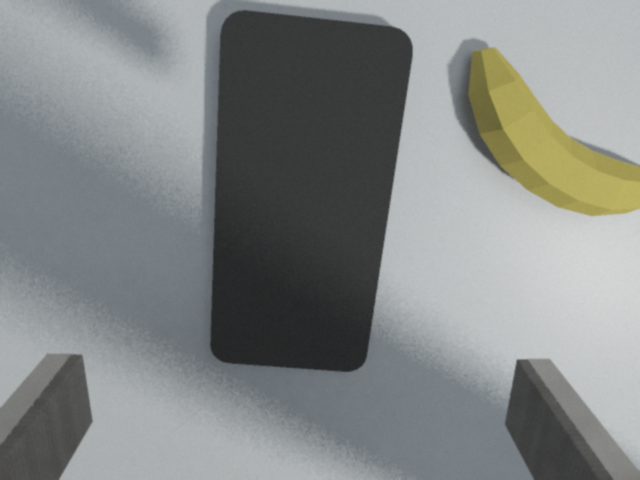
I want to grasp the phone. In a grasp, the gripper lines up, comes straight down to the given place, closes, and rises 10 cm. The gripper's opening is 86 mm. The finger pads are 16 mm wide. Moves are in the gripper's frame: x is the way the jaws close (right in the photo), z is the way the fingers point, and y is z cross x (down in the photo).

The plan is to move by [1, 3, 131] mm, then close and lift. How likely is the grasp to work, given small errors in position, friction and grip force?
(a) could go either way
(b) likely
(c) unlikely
a
